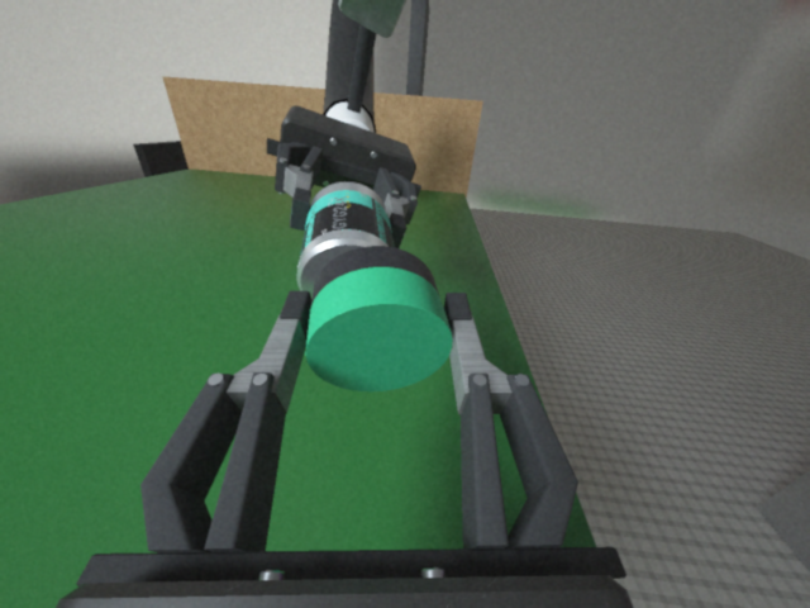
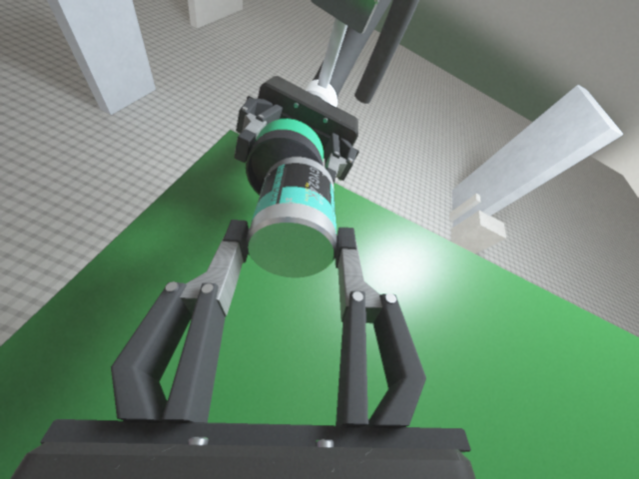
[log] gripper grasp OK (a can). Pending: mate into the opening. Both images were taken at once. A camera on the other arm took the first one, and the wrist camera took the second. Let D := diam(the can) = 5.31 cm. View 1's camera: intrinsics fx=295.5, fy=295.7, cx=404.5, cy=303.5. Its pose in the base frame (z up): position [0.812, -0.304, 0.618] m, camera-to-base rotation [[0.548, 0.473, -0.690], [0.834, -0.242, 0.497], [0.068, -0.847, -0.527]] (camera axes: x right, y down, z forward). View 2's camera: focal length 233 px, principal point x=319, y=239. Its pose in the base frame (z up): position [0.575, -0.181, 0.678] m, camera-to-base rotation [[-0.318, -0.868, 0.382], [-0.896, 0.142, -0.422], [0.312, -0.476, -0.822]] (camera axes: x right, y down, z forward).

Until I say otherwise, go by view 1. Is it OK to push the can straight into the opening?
No. Move the can 12.9 mm to the right. Then slide it straight in.
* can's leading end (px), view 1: x=350, y=284
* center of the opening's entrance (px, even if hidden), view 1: x=376, y=296
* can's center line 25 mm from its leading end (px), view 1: x=349, y=256
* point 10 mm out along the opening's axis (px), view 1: x=374, y=283
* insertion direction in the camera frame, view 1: [0.14, 0.70, -0.70]
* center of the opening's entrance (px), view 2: x=284, y=176
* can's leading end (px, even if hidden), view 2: x=299, y=188
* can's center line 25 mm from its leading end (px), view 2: x=297, y=208
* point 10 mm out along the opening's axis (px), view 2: x=283, y=183
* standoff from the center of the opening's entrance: 10.0 mm
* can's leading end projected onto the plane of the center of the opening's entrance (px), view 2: x=300, y=180
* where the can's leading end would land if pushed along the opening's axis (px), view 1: x=350, y=297
